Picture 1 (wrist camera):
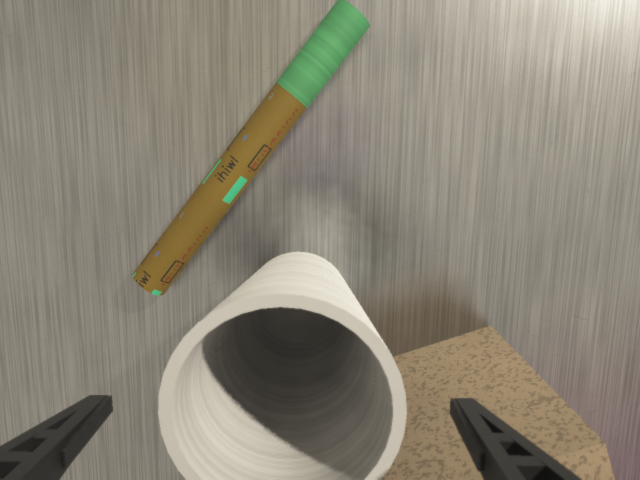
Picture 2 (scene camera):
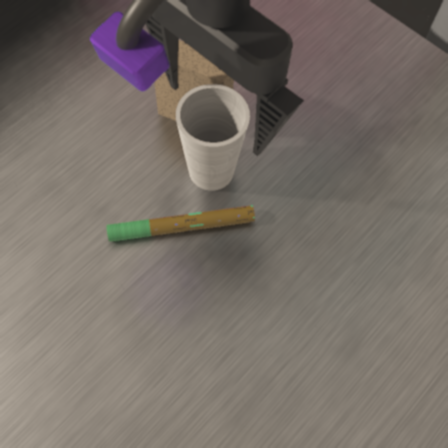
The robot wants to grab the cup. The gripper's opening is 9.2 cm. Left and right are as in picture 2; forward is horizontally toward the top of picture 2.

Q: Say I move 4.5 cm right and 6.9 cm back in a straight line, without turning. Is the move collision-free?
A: No
